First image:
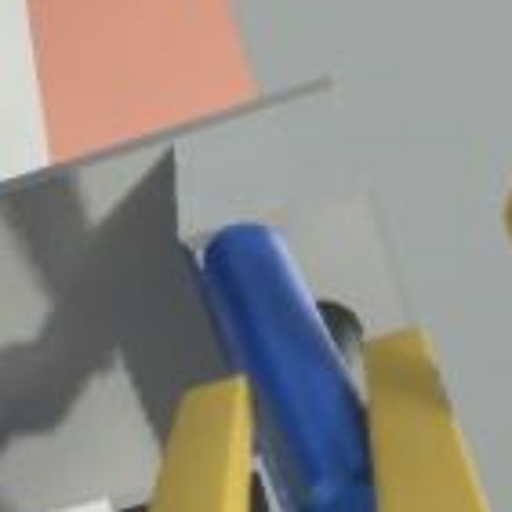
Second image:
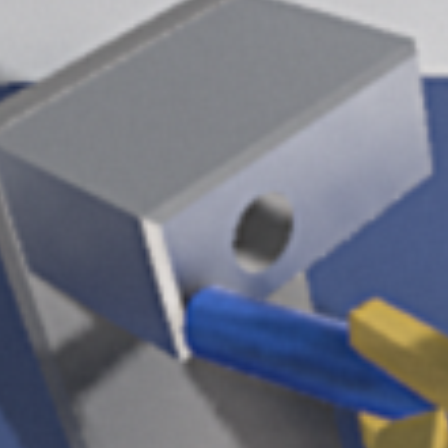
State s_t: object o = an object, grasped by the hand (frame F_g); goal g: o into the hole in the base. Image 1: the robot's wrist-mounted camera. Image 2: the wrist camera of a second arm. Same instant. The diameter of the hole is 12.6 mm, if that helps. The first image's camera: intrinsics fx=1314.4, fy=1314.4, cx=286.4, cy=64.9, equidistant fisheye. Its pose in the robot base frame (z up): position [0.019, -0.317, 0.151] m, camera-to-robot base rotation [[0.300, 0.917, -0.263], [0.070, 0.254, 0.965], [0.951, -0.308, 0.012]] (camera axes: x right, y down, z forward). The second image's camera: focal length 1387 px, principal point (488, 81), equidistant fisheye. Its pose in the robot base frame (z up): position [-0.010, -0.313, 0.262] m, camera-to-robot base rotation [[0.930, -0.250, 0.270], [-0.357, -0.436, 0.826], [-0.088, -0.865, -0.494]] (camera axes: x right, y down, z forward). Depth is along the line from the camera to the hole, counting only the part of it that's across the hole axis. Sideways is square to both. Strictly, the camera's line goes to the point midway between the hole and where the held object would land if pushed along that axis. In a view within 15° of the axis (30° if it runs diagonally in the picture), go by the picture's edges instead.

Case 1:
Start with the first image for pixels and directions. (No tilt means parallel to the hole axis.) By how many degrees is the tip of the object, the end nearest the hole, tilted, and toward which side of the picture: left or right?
6° to the left

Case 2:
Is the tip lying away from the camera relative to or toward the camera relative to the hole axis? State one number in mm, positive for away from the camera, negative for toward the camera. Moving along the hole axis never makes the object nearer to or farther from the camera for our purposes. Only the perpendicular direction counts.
-15.0

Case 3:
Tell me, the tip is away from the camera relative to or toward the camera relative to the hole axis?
Toward

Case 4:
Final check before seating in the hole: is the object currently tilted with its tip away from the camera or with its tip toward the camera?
It is tilted with its tip 4° toward the camera.
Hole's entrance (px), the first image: (316, 342)
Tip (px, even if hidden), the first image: (242, 257)
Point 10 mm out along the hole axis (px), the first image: (326, 378)
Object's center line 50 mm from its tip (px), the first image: (344, 489)
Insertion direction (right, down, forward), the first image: [-0.10, -0.26, 0.96]
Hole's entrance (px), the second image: (263, 232)
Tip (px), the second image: (203, 320)
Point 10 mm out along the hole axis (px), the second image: (311, 253)
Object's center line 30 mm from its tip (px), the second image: (363, 370)
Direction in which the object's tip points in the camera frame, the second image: [-0.82, -0.11, 0.55]
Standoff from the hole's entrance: 1.8 mm
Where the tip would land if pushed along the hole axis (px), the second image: (195, 316)
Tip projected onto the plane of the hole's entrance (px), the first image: (241, 252)

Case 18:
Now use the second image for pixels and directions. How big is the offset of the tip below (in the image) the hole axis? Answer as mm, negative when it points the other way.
+15.6

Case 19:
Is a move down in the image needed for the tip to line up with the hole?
No
